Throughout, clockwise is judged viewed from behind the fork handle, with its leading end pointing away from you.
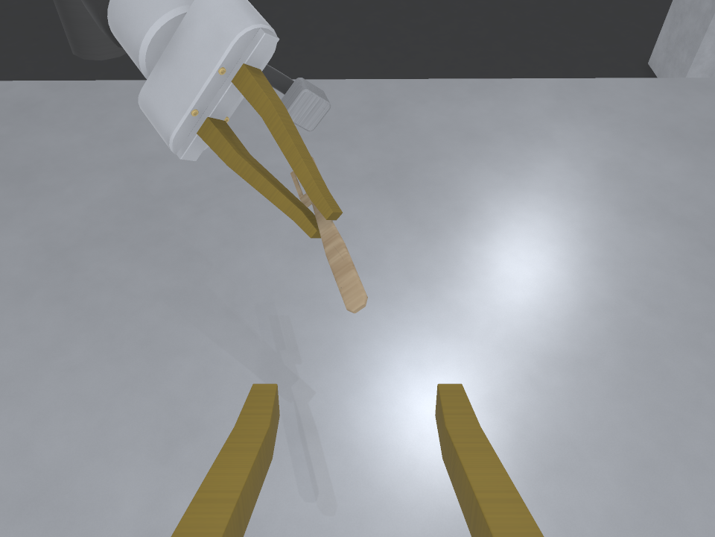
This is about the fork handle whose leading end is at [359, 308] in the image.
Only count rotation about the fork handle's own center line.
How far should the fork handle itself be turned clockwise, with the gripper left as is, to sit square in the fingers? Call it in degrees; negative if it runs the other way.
16
